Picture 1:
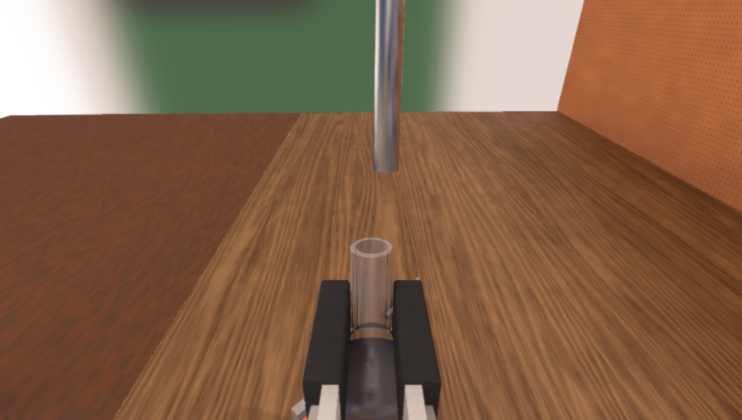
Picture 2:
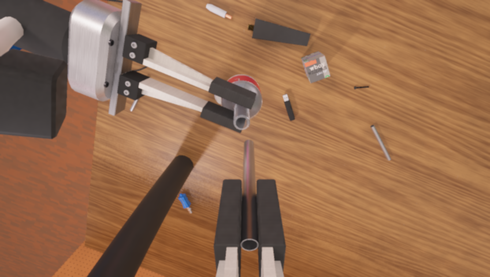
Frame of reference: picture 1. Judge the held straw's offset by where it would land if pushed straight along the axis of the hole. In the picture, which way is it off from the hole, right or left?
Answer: right

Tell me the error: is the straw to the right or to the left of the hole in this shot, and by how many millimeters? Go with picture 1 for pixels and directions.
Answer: To the right, 4.1 millimeters

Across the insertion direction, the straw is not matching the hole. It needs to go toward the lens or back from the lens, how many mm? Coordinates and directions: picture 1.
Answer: Toward the lens, 7.2 mm.

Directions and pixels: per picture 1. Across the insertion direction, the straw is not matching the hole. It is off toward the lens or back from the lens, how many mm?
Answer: Back from the lens, 7.2 mm.
